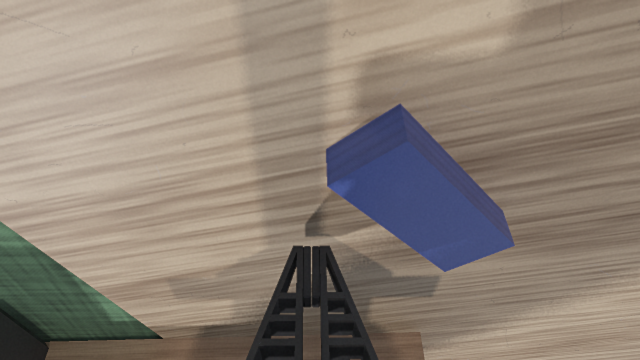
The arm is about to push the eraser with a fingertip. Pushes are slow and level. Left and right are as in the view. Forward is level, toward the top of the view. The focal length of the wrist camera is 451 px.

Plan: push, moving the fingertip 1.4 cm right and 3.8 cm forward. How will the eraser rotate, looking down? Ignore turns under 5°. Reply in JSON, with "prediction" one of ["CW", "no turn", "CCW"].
{"prediction": "CW"}

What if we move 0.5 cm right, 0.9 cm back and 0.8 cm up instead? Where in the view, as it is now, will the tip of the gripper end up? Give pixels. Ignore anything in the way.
(328, 289)

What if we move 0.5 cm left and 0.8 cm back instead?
(295, 264)
